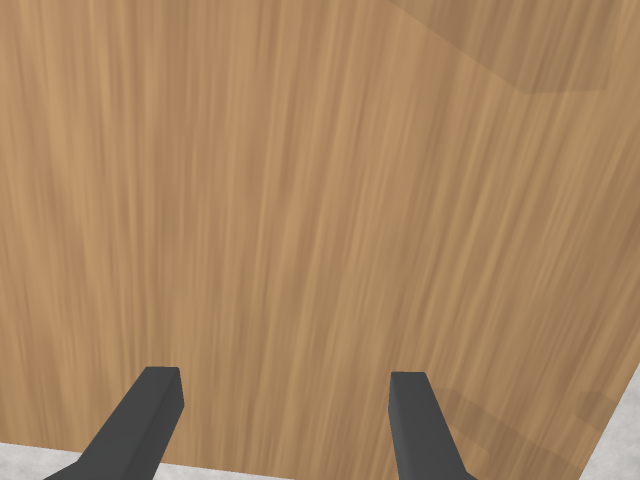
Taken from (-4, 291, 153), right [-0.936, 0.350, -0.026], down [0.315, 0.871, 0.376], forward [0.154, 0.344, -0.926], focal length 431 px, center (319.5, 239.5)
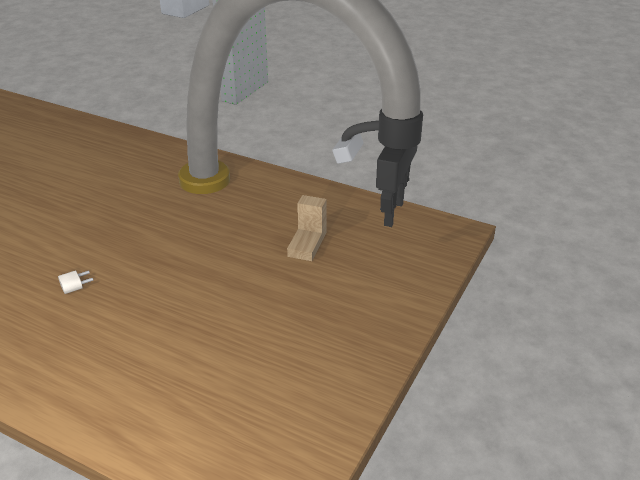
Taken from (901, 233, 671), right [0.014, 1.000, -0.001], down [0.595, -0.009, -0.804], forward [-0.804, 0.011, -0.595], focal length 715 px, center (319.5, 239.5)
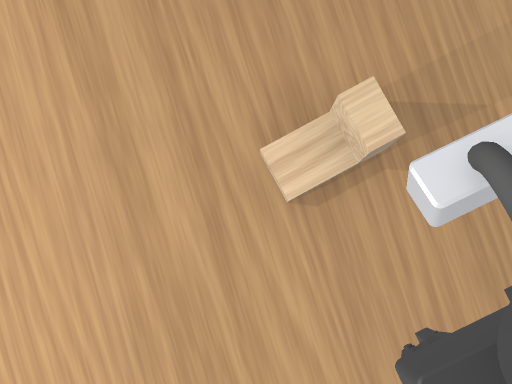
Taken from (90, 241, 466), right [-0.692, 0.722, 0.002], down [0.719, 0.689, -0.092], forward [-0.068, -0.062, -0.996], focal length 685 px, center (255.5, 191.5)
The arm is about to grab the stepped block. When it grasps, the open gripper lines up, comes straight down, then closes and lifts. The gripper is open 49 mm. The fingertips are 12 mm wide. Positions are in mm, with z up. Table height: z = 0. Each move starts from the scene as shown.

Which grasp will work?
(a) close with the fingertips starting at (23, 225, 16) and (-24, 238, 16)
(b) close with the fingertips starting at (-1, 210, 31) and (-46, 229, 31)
(b)
